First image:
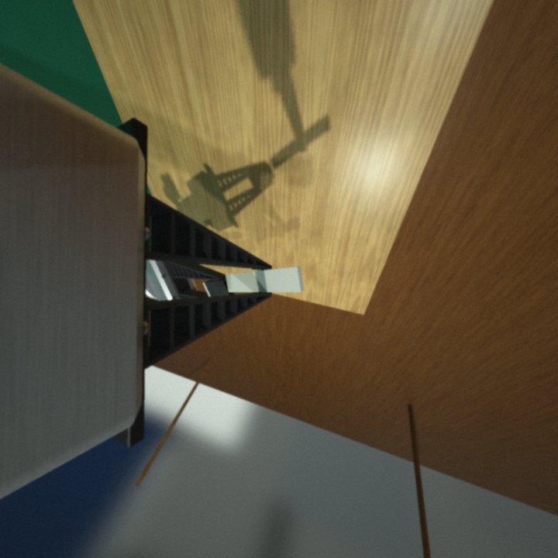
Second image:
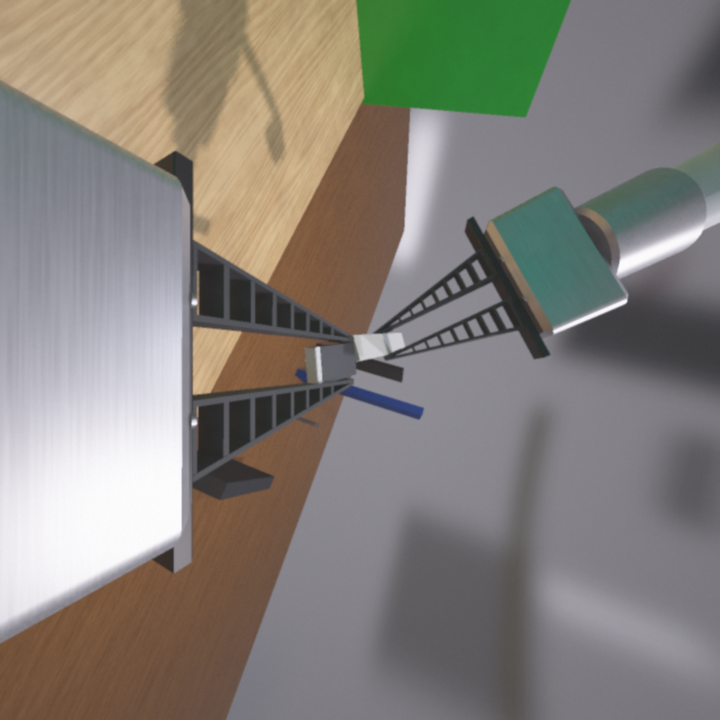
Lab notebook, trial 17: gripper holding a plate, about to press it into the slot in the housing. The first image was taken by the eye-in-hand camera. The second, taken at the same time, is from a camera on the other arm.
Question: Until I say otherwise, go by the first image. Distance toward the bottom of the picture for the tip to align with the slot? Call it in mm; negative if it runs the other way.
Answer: 5.7
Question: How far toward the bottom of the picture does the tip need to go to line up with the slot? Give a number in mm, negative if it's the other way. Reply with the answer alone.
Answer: 5.7
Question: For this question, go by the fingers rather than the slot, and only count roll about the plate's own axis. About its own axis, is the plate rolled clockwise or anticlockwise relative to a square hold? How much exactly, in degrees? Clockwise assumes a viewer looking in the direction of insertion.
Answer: 11° anticlockwise
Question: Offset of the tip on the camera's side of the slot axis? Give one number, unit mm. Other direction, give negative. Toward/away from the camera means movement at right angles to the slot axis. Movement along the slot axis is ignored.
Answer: 2.8
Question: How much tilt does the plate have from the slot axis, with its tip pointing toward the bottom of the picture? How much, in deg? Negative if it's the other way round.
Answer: -1
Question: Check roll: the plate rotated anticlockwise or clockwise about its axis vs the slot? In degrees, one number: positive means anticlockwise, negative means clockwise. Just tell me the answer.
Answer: -14
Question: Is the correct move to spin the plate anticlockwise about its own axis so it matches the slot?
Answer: yes
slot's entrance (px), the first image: (228, 288)
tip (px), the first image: (228, 282)
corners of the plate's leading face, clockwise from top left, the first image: (225, 274), (229, 273), (232, 291), (228, 292)
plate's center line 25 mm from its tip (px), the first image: (243, 282)
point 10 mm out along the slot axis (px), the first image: (234, 288)
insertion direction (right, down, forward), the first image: [-0.72, 0.07, 0.69]
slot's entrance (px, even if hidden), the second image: (350, 358)
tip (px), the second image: (354, 348)
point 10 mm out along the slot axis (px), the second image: (357, 356)
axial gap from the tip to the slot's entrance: 5.0 mm
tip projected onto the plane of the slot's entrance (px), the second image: (350, 349)
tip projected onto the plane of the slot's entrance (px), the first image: (226, 283)
